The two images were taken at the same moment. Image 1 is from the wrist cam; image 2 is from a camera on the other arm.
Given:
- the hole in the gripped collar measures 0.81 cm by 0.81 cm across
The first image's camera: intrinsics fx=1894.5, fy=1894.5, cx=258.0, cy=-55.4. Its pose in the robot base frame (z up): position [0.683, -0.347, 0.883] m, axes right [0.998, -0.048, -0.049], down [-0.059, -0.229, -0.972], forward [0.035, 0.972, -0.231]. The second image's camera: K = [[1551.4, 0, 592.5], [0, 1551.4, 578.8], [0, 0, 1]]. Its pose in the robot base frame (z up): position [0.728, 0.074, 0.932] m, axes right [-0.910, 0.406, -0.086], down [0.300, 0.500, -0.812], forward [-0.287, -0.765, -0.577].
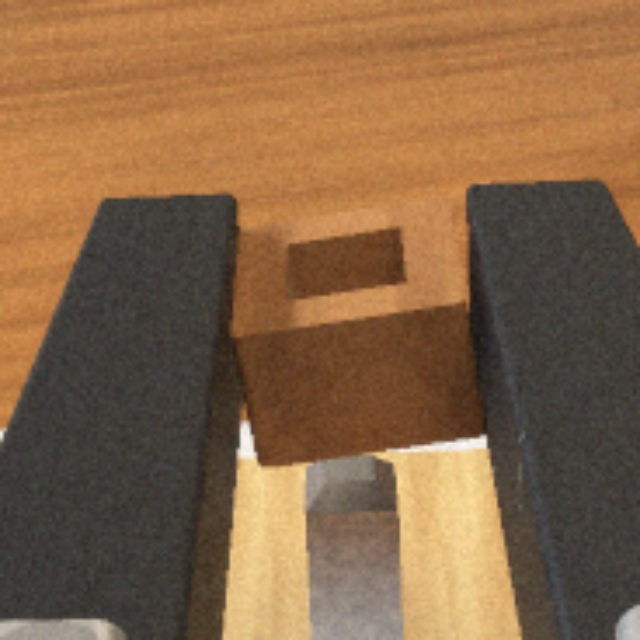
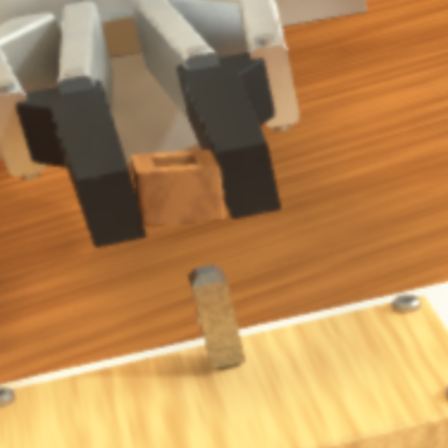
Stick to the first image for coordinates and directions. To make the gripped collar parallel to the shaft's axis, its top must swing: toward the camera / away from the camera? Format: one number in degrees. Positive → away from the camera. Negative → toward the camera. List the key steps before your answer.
If it were straight, the gripped collar would be seen about 63° from end-on
It's seen about 59° from end-on
Its top leans 63 - 59 = 4° toward the camera, so its bottom points away from the camera
Final answer: 4

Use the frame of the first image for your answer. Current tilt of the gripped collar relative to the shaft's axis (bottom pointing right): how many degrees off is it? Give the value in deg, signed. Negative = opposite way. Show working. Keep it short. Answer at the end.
Bottom at (369, 392)
10 mm back along its center line: (344, 264)
If it were straight, that would be at (364, 257)
The difference has a component of 19.4 px left
At about 14.77 px/mm, that's 19.4 / 14.77 = 1.3 mm
Its top leans asin(1.3 / 10) = 7° that way, so its bottom points right
Final answer: 7

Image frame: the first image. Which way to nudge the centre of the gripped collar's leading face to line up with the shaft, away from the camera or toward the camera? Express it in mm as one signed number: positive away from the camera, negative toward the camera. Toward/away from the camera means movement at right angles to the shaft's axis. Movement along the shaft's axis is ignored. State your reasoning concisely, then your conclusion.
The first image: bottom at (369, 392), shaft at (350, 468)
The second image: bottom at (180, 213), shaft at (205, 270)
Let g be the gap along the axis, d the offset away from the first image's camera, and s the offset to the right in the first image
s ≈ 1.6 mm
In the first image it looks 5.0 mm out along the axis: 0.88 g + 0.48 d = 5.0
In the second image it looks 11.5 mm out along the axis: 0.93 g - 0.37 d - 0.02 s = 11.5
Solving: g = 9.6 mm, d = -7.1 mm
Final answer: 7.1

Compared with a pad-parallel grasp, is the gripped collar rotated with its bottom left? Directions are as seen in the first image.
No

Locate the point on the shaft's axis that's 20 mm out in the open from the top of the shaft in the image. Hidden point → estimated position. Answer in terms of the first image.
(339, 214)

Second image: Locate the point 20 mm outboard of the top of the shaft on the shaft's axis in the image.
(180, 171)

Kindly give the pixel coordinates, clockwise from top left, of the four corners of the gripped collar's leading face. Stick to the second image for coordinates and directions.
(137, 206), (215, 200), (225, 220), (143, 226)

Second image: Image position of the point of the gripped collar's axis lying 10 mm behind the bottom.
(174, 161)

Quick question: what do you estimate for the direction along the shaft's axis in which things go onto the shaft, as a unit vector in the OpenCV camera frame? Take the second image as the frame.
[0.09, 0.81, 0.58]

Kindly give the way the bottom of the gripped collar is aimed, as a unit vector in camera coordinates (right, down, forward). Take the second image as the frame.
[-0.01, 0.88, 0.47]

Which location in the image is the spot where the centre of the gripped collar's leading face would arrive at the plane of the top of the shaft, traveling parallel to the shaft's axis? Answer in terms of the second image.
(192, 258)

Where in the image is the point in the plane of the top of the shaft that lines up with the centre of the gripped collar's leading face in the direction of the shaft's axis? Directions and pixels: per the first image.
(374, 517)
